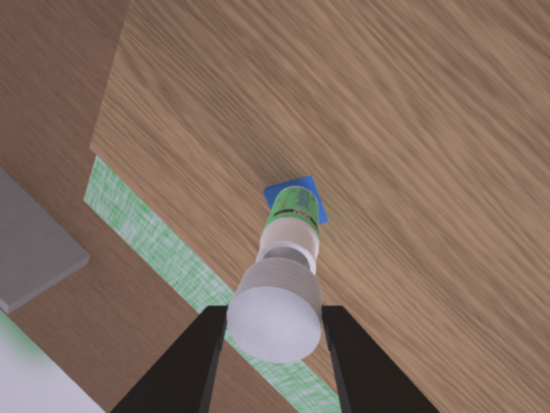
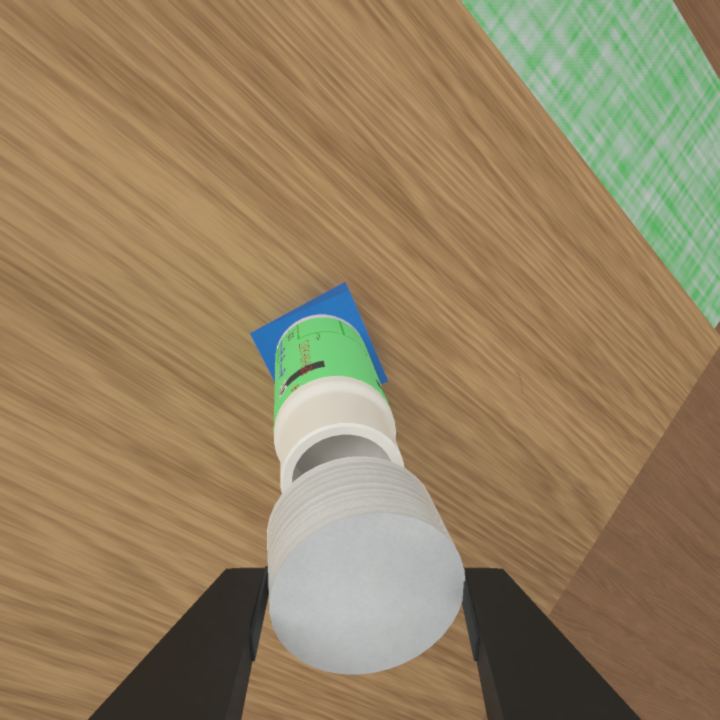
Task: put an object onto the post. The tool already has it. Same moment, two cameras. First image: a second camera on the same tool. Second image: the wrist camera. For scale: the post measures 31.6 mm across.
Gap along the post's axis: 20.5 mm
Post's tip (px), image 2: (343, 480)
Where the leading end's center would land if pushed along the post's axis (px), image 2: (343, 481)
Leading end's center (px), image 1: (280, 293)
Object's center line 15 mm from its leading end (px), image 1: (275, 316)
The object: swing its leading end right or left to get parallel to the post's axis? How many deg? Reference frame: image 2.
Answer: Right, 2°
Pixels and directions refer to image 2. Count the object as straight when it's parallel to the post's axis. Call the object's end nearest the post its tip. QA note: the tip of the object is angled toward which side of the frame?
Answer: Left
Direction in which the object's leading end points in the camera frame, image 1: [0.17, -0.35, 0.92]
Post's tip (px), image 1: (285, 268)
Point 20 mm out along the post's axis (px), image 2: (352, 528)
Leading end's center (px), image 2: (352, 530)
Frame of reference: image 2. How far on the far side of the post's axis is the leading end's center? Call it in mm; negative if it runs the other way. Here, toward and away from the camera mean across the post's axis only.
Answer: +0.2
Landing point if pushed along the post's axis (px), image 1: (285, 268)
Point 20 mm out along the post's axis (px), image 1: (280, 292)
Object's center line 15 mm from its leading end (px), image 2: (364, 576)
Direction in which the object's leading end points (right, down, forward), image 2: [-0.17, -0.35, 0.92]
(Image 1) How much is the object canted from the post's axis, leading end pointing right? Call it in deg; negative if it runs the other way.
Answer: +2
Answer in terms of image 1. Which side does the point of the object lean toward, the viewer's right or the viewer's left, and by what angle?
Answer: The viewer's right, 2°
